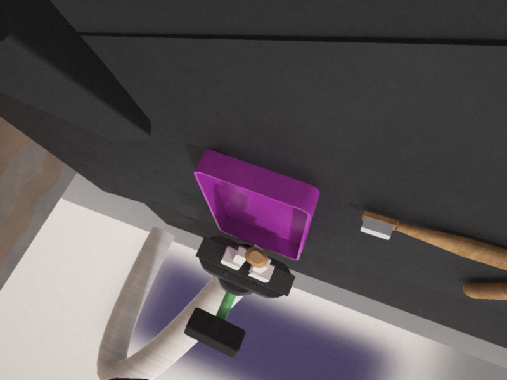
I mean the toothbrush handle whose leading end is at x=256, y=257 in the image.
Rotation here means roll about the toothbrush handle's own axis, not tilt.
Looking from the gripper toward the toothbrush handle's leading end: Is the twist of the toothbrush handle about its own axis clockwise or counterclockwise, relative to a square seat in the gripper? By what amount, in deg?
Counterclockwise, 9°
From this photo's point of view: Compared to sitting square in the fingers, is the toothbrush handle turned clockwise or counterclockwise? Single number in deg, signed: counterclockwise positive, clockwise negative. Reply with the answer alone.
-9
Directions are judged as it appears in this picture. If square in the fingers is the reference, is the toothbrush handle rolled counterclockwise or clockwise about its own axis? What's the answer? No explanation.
Clockwise
